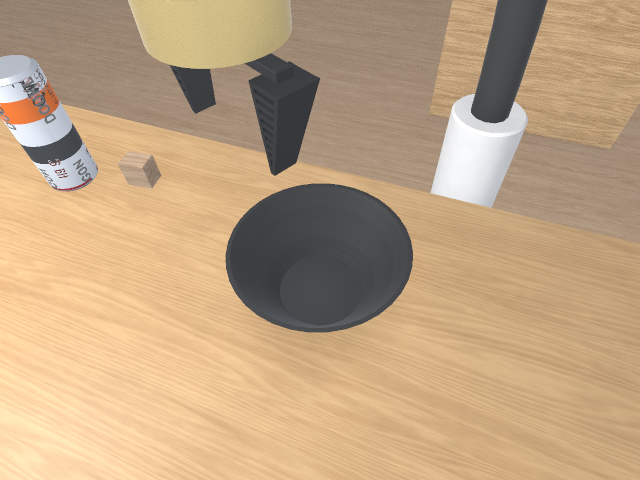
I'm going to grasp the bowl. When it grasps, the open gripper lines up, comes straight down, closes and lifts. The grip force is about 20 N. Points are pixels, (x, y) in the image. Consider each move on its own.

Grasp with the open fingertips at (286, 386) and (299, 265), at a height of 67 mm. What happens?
The fingers miss it, and close on air.

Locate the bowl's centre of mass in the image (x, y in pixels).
(320, 272)

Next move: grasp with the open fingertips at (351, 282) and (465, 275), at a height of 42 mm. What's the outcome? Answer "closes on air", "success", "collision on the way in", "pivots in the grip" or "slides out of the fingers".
pivots in the grip
